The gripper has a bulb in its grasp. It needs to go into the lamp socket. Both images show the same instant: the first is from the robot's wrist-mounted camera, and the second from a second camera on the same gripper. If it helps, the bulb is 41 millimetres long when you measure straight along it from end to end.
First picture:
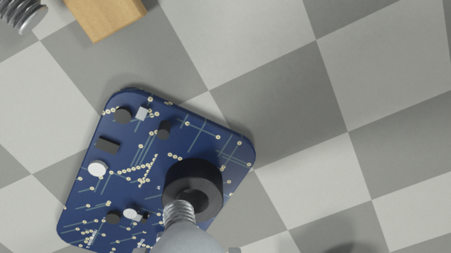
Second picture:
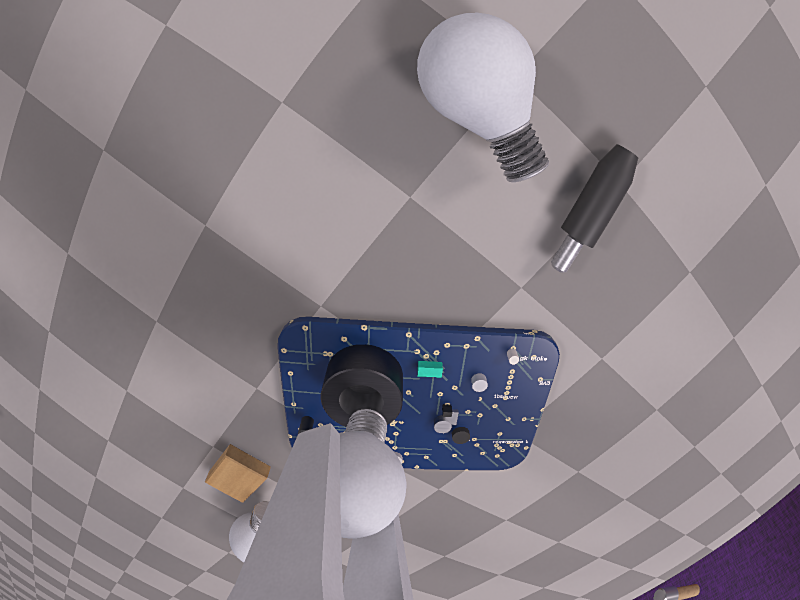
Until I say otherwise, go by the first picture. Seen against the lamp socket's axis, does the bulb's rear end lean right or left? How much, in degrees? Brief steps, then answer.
Leading end at (177, 210)
10 mm back along its center line: (180, 230)
If it were straight, that would be at (175, 230)
The difference has a component of 5.2 px right
At about 2.77 px/mm, that's 5.2 / 2.77 = 1.9 mm
Its rear end leans asin(1.9 / 10) = 11° that way, so its leading end points left
Final answer: 11° right
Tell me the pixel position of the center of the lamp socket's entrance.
(192, 201)
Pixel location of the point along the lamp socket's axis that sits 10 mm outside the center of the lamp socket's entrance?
(191, 220)
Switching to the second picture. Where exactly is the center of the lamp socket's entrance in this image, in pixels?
(361, 402)
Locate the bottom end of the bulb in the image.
(368, 424)
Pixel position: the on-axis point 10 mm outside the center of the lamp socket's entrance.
(358, 424)
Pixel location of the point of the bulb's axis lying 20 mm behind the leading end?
(356, 466)
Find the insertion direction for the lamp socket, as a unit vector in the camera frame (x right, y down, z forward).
[0.02, -0.46, 0.89]
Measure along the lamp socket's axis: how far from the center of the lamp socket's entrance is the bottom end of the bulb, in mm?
4.7 mm
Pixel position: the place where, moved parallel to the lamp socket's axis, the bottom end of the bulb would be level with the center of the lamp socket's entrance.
(369, 414)
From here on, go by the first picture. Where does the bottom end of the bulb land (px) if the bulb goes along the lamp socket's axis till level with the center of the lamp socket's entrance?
(179, 202)
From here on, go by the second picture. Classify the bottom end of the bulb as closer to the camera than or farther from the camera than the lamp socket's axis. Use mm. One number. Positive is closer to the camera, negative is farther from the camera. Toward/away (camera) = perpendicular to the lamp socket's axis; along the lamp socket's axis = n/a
-4.6
